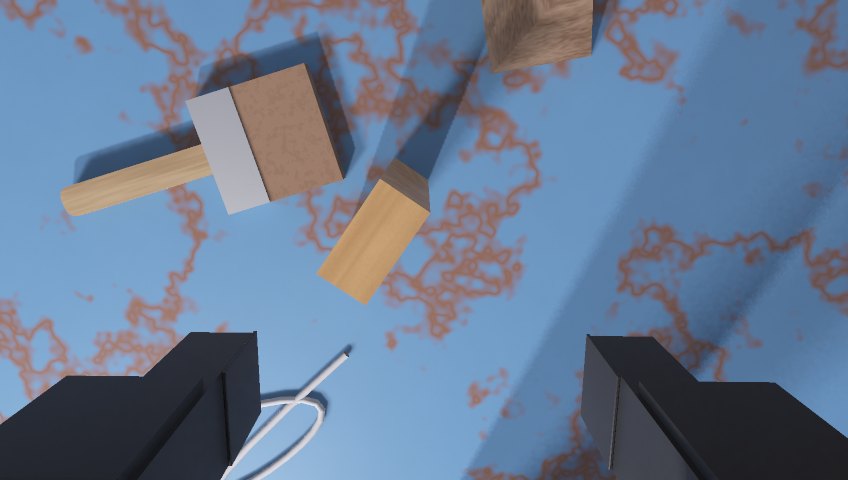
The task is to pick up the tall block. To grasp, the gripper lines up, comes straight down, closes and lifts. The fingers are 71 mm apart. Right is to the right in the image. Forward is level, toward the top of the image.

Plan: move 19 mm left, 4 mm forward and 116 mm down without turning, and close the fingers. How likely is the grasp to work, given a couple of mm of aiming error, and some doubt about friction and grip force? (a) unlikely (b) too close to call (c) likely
b

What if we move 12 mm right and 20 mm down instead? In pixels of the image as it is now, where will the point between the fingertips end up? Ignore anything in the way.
(469, 339)
